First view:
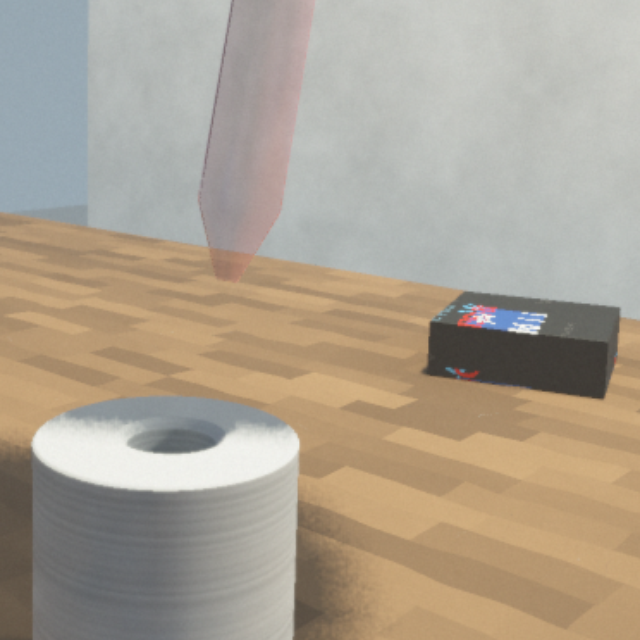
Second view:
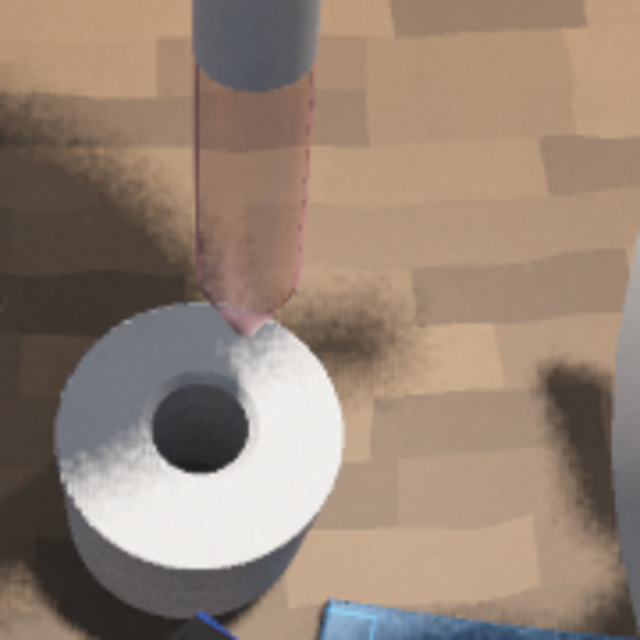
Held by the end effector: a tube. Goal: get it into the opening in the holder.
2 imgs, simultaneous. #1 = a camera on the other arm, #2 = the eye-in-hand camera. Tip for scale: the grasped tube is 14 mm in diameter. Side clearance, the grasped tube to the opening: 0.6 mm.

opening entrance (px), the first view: [171, 434]
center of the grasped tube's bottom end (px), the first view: [226, 281]
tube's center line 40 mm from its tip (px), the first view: [265, 46]
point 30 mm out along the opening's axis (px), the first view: [174, 257]
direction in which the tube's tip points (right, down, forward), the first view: [-0.17, 0.98, -0.08]
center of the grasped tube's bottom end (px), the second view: [245, 326]
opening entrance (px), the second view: [200, 425]
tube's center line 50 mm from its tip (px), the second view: [254, 74]
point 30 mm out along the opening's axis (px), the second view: [209, 363]
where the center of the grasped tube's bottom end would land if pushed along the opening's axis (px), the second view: [234, 383]
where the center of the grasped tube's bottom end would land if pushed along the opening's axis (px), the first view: [223, 432]

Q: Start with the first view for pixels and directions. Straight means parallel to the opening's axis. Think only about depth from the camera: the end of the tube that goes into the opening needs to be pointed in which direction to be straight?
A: Away from the camera

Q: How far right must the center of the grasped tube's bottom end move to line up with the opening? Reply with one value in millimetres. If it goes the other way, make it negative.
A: -8.6

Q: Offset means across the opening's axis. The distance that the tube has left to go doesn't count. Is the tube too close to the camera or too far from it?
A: Too far

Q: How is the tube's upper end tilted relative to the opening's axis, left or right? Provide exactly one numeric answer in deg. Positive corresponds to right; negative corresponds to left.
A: 8.6

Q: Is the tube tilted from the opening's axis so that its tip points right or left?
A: left
